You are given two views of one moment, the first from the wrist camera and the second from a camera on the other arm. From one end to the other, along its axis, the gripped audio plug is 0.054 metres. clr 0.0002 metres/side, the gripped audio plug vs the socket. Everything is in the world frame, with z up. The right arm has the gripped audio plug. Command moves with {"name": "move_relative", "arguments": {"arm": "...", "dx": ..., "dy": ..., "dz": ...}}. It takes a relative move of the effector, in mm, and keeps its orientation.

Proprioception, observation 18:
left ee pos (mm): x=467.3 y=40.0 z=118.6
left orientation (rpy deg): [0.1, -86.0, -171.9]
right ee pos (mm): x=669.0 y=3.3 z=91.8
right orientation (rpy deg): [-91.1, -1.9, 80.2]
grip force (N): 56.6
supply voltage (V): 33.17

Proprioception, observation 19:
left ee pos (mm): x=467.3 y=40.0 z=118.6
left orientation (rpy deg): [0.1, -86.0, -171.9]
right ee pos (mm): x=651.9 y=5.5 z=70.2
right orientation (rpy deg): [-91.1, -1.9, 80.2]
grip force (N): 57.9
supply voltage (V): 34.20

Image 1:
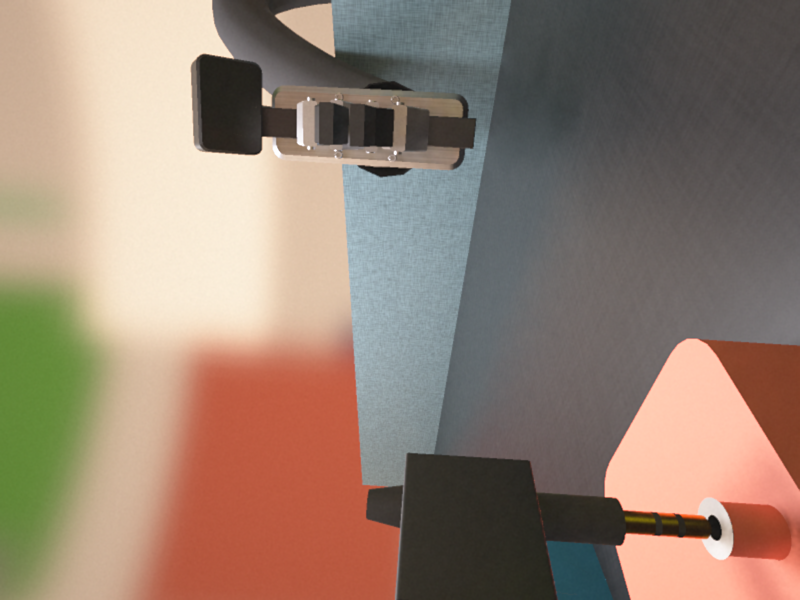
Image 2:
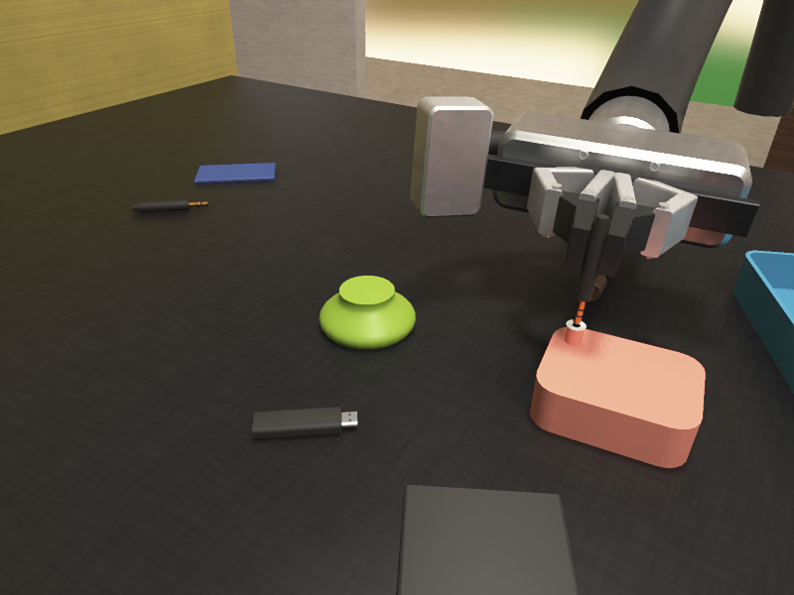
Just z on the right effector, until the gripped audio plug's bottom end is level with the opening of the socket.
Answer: {"name": "move_relative", "arguments": {"arm": "right", "dx": 0.0, "dy": 0.0, "dz": -1.2}}

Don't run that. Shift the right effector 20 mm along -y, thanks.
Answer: {"name": "move_relative", "arguments": {"arm": "right", "dx": 0.0, "dy": -20.0, "dz": 0.0}}

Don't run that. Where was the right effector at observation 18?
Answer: x=669.0 y=3.3 z=91.8
